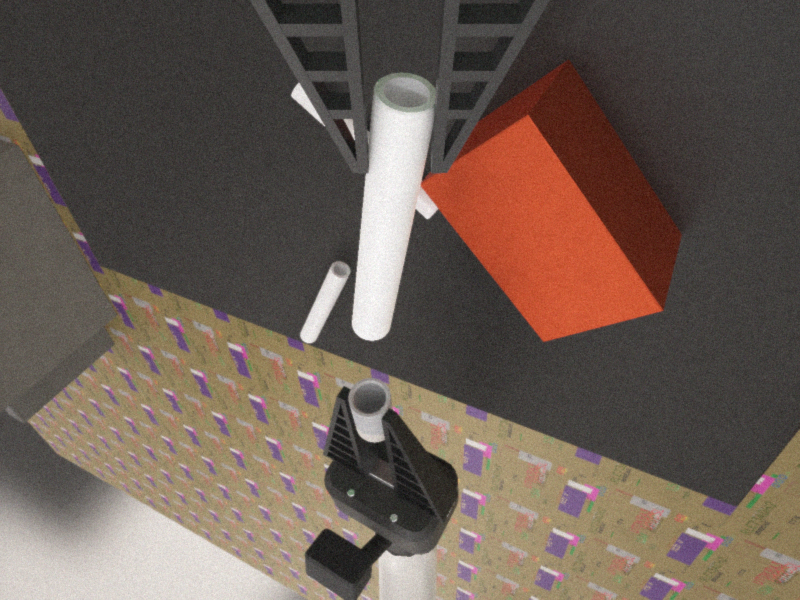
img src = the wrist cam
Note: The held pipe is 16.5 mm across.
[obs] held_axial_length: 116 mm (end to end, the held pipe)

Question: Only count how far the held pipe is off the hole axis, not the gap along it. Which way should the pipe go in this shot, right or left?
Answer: It should go left.
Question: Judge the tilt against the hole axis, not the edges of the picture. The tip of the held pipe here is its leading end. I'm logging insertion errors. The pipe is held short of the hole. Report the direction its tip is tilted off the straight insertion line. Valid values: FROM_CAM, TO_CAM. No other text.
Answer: FROM_CAM
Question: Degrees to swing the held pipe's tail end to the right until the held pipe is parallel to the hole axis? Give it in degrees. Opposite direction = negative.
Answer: -9
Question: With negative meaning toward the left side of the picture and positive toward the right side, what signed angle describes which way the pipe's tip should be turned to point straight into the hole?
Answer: +9°
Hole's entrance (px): (369, 396)
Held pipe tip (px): (371, 323)
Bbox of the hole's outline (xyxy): [353, 382, 385, 412]
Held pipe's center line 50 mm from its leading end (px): (382, 252)
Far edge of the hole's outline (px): (366, 382)
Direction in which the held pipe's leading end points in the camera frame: [-0.12, 0.53, 0.84]
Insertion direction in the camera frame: [0.05, 0.58, 0.81]
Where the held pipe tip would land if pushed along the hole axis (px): (383, 394)
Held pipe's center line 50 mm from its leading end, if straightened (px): (358, 245)
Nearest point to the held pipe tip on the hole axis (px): (354, 326)
